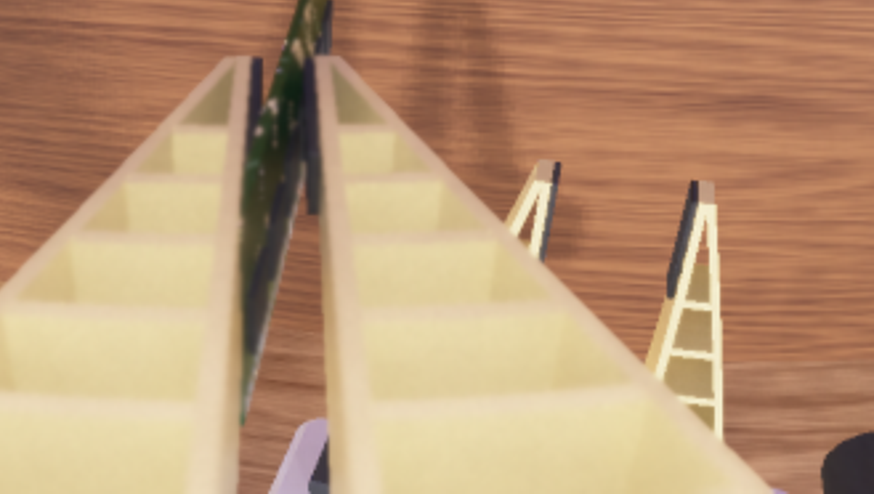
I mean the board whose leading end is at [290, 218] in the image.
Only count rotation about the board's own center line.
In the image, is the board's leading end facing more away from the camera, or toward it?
Away
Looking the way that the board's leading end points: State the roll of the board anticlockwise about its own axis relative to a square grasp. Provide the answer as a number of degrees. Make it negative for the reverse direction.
-9
